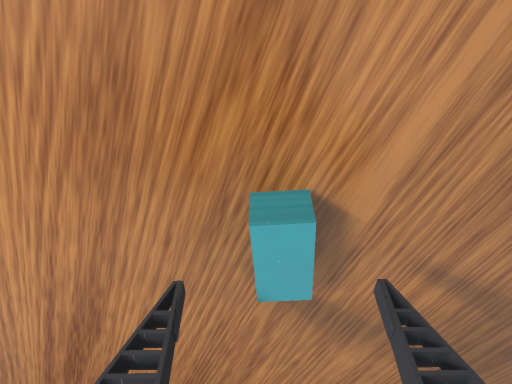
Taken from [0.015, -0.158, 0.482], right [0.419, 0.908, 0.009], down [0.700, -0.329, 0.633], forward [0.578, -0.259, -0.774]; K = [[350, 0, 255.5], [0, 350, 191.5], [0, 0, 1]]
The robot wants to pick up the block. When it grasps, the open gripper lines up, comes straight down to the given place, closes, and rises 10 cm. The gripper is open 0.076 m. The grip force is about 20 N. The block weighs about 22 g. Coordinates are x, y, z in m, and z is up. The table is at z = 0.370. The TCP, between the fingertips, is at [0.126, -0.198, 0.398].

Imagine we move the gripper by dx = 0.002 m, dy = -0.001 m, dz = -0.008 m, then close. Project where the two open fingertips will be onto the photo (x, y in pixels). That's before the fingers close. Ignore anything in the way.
[188, 274] and [369, 272]

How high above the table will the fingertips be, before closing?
0.020 m

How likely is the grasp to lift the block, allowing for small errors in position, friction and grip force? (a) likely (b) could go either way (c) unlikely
b
